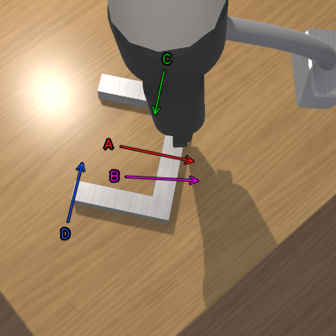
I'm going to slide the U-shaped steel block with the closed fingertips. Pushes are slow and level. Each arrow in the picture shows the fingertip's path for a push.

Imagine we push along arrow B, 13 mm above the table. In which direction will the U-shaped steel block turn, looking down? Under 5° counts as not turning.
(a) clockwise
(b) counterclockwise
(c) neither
b
